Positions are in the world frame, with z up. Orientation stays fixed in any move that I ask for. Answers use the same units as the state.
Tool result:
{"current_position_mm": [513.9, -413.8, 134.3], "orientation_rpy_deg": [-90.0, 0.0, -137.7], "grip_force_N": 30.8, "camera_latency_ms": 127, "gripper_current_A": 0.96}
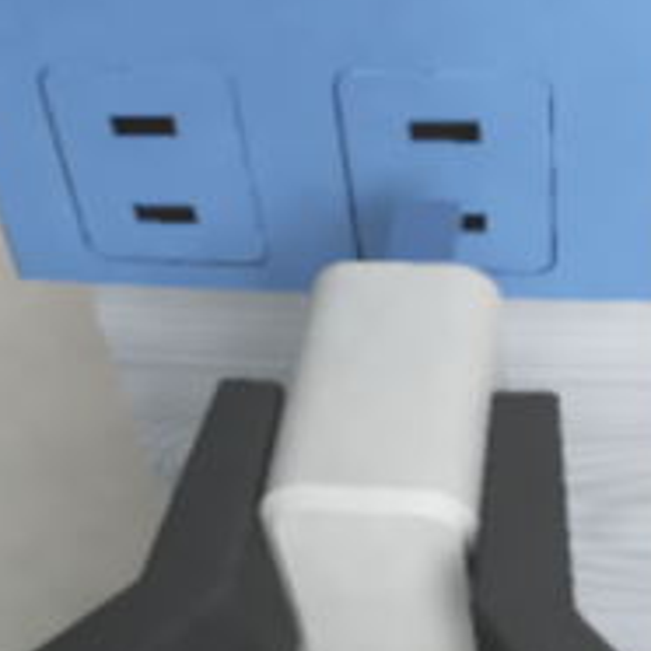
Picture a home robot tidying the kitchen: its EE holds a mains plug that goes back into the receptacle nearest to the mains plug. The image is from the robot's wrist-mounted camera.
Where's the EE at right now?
[513.9, -413.8, 134.3]
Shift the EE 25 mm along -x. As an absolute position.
[488.9, -413.8, 134.3]
